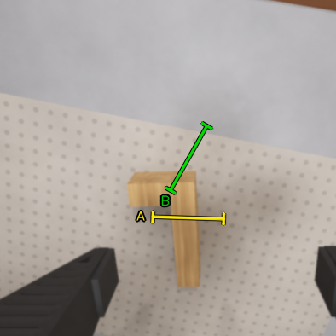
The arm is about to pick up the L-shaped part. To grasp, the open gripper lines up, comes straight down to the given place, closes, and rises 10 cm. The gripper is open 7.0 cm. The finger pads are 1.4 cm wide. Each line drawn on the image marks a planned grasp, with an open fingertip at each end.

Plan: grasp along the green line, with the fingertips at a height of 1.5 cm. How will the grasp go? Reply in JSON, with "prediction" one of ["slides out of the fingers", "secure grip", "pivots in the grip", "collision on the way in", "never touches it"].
{"prediction": "collision on the way in"}
